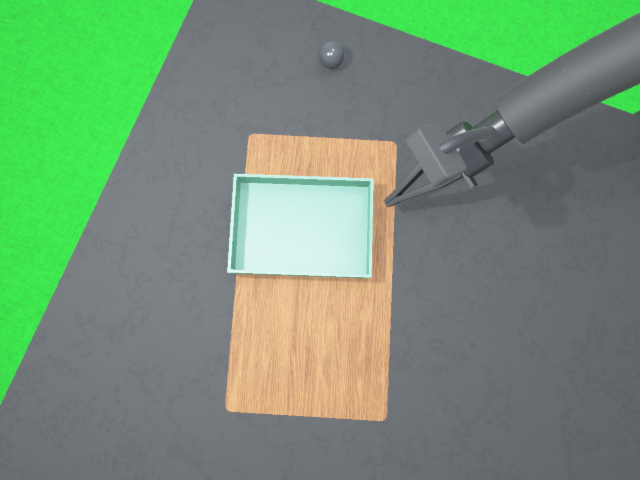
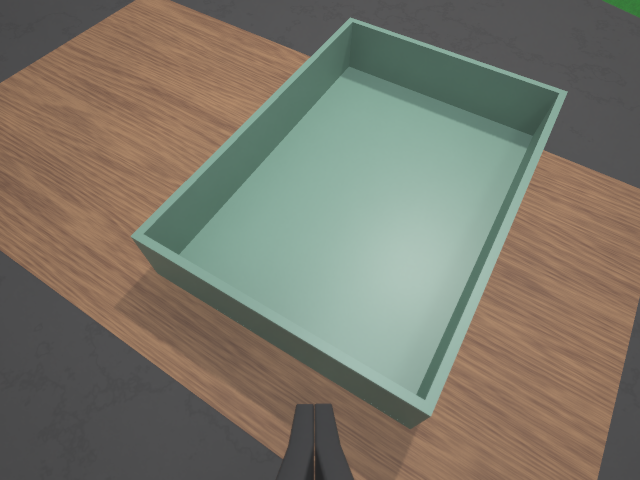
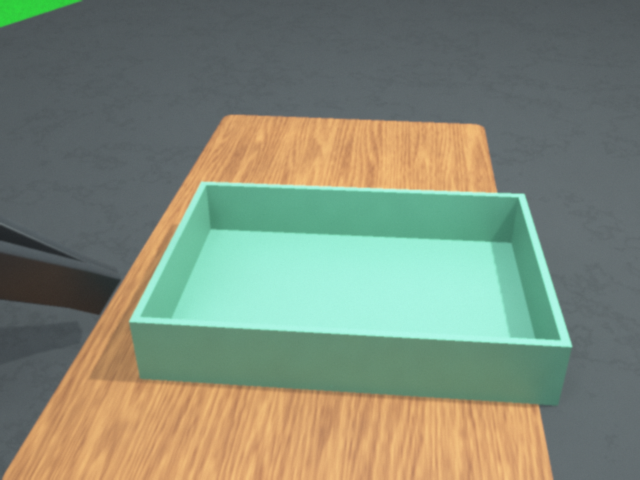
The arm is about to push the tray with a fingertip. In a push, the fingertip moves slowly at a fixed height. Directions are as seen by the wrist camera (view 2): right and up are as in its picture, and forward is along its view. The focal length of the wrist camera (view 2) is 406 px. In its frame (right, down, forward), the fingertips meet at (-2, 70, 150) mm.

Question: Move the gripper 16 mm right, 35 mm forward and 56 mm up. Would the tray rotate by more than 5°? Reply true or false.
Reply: false

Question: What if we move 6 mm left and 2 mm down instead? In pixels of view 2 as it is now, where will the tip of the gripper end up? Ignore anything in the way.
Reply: (298, 435)

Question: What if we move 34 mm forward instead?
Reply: (315, 394)

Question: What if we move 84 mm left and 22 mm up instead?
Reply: (88, 369)

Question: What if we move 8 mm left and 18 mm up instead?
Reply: (293, 380)
